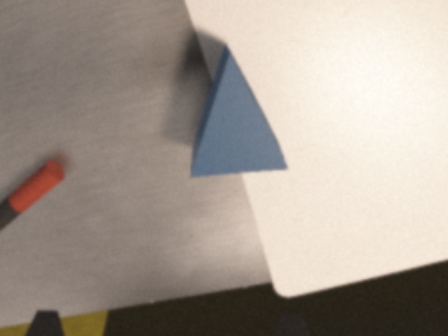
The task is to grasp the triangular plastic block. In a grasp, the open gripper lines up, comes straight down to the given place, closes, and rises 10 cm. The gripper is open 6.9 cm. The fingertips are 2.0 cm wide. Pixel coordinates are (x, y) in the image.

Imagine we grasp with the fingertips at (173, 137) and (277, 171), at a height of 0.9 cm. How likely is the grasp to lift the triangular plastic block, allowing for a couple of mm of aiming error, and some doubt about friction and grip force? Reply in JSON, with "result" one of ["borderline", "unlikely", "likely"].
{"result": "borderline"}
